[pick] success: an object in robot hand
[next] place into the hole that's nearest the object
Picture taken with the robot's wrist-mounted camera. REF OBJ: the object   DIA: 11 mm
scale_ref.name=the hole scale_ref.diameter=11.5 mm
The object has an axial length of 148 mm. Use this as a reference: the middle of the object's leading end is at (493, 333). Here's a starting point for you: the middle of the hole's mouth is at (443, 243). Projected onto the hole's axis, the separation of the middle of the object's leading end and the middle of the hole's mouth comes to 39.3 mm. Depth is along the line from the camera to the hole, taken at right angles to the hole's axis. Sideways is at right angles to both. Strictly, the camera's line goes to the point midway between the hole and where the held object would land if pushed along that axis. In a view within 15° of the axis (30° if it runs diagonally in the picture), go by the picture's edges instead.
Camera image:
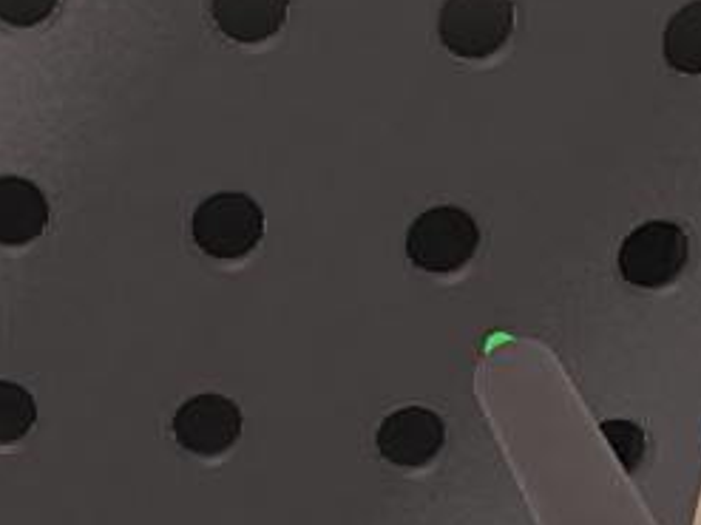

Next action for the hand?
It's lined up and straight, so push it straight in.
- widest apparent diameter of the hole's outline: 76 px
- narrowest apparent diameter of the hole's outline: 69 px
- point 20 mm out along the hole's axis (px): (466, 287)
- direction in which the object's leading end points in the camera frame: [-0.02, -0.46, 0.89]
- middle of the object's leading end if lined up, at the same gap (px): (492, 334)
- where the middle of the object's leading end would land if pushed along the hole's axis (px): (444, 242)
